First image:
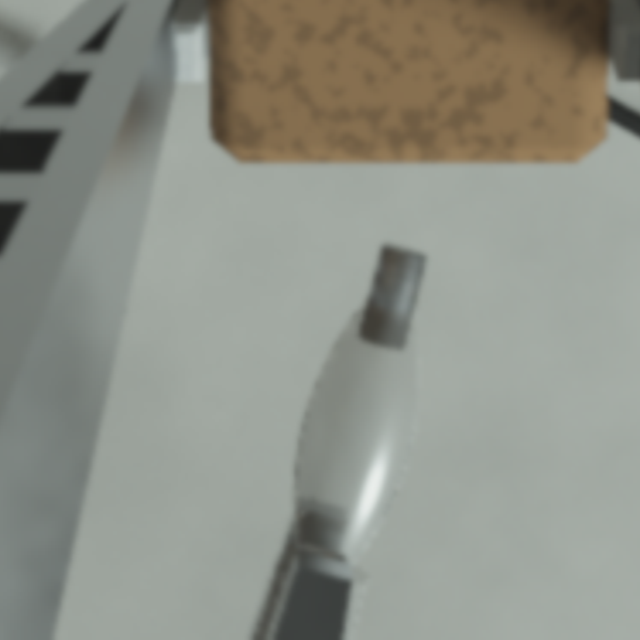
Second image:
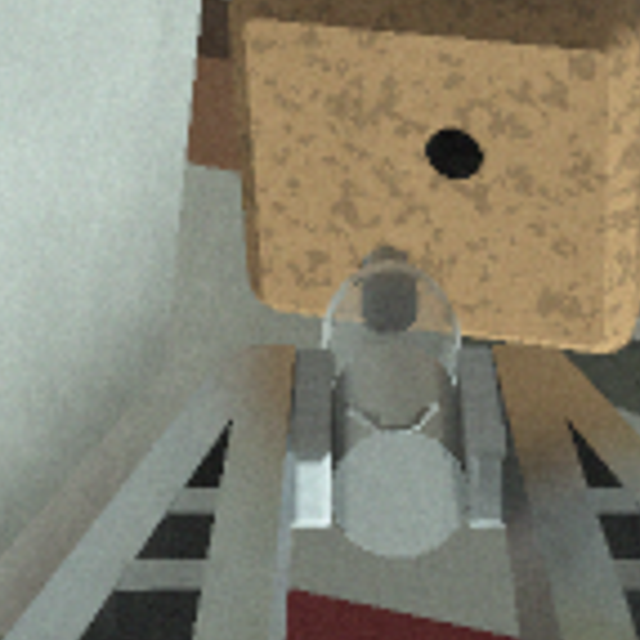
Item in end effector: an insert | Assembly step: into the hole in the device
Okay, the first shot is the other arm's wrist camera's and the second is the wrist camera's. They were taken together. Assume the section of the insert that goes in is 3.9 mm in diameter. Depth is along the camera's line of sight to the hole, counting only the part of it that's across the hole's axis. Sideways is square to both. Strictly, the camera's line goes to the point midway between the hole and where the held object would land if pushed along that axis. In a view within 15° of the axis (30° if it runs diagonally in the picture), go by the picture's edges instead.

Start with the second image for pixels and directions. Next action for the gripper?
Tilt the insert's rear end 9° left and 21° away from the camera, pivoting on its tip. Move the insert 3.4 mm toward the camera. Then guide it straight in.
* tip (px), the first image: [404, 249]
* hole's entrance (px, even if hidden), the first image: [368, 112]
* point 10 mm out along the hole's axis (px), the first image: [368, 231]
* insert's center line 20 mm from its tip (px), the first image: [340, 497]
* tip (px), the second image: [387, 272]
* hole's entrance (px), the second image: [454, 154]
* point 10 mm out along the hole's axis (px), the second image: [419, 222]
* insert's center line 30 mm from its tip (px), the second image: [395, 429]
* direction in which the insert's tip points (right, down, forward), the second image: [0.01, -0.26, 0.97]
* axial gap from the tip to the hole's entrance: 12.3 mm
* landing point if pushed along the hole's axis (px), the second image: [431, 186]
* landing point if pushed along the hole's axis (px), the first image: [405, 105]
